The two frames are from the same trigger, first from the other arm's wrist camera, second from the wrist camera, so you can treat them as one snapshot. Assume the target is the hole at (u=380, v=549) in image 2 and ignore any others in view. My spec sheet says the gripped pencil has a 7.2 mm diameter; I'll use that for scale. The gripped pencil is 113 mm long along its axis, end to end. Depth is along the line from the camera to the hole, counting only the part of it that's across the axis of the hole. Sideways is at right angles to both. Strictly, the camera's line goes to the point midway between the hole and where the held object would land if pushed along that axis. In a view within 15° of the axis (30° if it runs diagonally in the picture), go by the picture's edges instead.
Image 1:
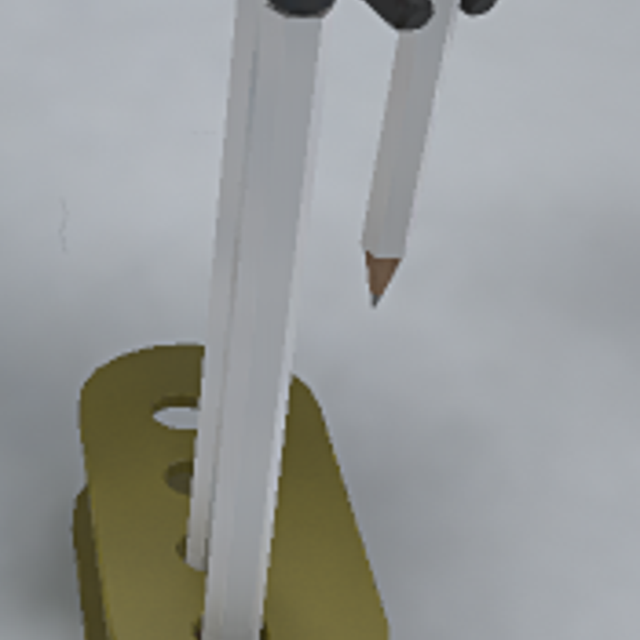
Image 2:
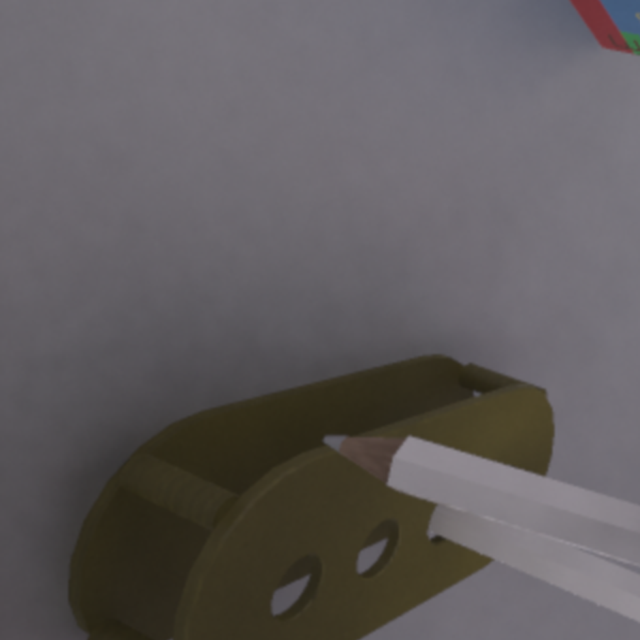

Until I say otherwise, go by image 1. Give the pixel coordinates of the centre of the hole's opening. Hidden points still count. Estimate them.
(198, 477)
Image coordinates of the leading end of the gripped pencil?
(373, 305)
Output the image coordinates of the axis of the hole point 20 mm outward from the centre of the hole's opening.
(210, 351)
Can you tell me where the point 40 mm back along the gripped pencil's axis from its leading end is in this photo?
(418, 75)
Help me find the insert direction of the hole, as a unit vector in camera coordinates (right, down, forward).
[-0.01, 0.83, 0.55]
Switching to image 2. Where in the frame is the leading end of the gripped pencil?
(325, 439)
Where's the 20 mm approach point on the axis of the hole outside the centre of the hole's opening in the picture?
(481, 594)
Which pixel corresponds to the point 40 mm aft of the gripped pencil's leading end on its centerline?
(611, 527)
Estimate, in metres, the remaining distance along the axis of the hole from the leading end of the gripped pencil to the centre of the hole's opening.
0.0100 m
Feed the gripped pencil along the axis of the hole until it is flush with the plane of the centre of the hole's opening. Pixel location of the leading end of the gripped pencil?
(268, 415)
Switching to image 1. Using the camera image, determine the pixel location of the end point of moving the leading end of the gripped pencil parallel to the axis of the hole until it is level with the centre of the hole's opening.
(365, 364)
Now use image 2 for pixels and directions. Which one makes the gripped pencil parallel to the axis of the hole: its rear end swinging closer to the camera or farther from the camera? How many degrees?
closer, 9°
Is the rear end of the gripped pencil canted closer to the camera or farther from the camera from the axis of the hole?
farther
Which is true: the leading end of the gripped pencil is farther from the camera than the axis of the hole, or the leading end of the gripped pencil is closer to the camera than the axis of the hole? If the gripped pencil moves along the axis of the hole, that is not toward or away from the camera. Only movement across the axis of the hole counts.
closer
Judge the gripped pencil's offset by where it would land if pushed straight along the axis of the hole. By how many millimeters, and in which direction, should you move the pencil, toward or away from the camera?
39.2 mm away from the camera
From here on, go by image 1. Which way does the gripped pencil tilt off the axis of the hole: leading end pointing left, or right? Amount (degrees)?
left, 2°
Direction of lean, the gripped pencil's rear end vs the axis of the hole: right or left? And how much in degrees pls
right, 2°
